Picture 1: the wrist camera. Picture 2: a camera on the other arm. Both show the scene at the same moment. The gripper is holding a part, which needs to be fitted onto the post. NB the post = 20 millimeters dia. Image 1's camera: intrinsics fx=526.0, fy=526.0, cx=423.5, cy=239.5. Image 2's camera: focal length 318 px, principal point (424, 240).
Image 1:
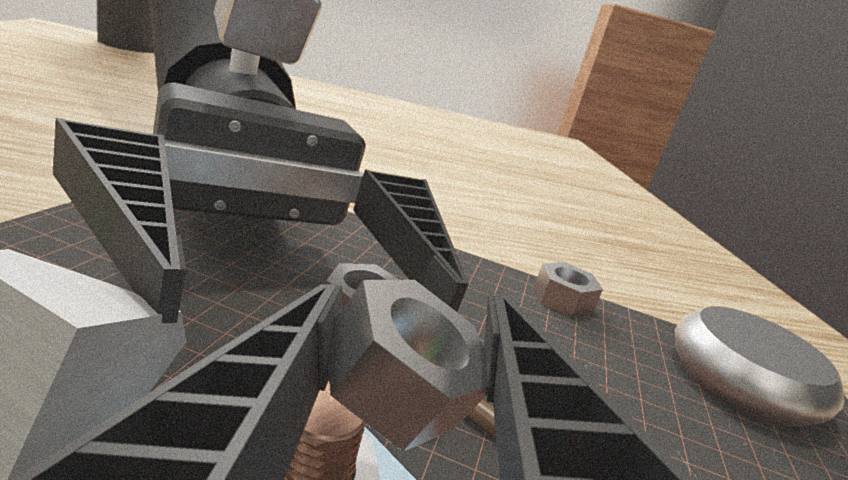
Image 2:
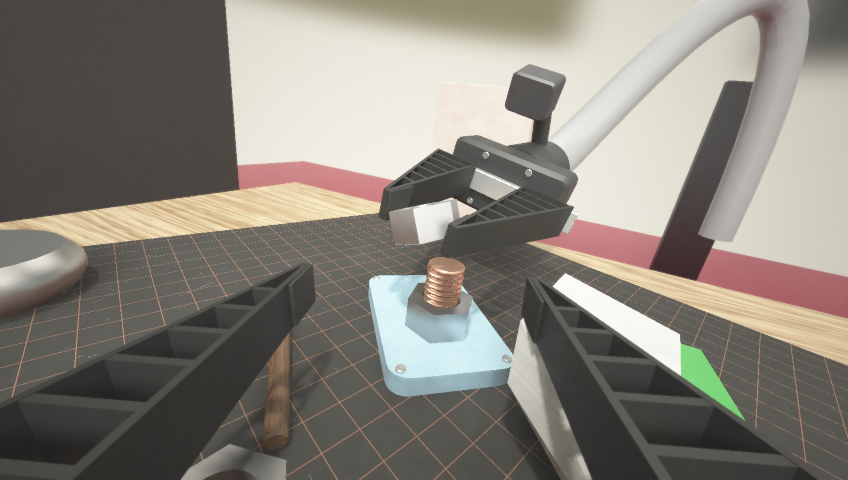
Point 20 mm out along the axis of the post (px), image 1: (341, 338)
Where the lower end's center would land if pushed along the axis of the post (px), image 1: (379, 417)
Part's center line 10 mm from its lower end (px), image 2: (425, 218)
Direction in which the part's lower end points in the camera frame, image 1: [-0.56, 0.74, 0.36]
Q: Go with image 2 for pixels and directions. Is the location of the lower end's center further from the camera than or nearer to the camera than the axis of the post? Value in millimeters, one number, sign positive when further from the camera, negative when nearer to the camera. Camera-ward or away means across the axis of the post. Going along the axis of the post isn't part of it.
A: +5.7
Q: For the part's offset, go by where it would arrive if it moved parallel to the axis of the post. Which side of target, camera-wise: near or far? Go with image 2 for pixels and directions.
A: Far.
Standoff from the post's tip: 11.0 mm
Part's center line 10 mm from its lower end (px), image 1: (412, 353)
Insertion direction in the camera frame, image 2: [-0.12, 0.93, 0.34]
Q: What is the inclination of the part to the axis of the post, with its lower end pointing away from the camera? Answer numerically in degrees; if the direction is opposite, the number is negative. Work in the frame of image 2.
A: -10
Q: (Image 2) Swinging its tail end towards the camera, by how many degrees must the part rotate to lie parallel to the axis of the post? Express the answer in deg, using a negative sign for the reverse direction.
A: +10
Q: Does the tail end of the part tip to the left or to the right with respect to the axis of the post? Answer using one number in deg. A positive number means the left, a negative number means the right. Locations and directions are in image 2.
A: +19
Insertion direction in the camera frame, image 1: [-0.23, 0.89, 0.40]
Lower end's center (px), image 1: (388, 381)
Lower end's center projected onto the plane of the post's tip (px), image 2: (426, 256)
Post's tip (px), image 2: (446, 264)
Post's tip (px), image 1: (327, 406)
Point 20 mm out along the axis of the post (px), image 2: (452, 227)
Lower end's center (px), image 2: (429, 237)
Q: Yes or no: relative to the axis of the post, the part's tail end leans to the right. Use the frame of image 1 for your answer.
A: Yes
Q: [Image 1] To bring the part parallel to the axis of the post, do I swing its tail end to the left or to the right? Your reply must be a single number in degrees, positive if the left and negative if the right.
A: +21
